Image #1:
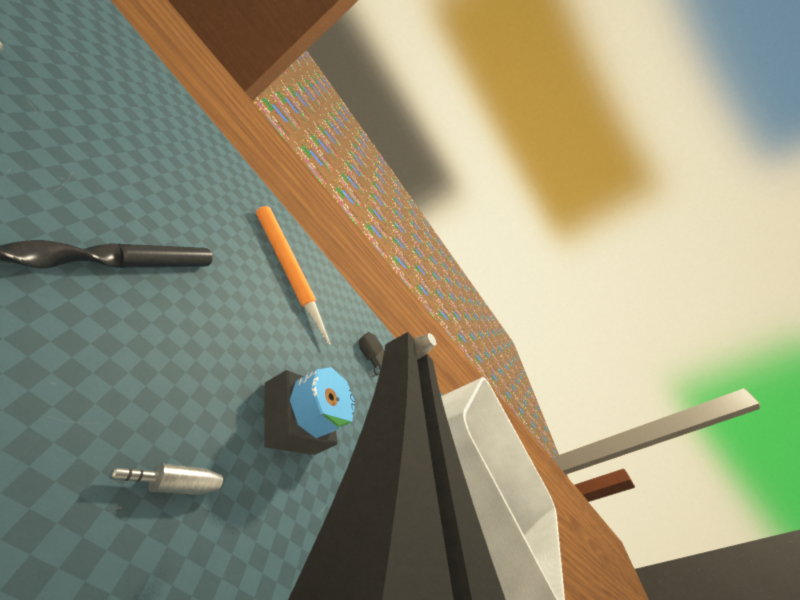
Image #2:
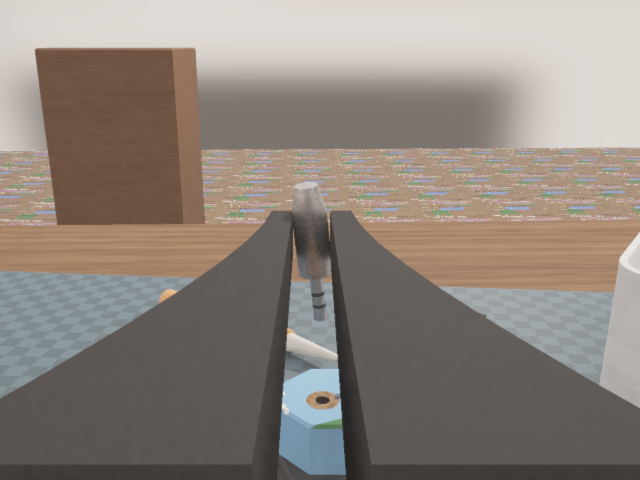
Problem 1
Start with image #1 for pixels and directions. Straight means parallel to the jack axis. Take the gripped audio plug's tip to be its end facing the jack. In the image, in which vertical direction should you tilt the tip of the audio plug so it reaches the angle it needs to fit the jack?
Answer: Up
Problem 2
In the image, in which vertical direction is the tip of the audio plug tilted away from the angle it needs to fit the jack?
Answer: Down
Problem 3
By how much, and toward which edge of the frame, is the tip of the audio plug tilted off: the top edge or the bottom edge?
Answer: 2.1° toward the bottom edge
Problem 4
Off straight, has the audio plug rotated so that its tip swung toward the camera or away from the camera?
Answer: Away from the camera
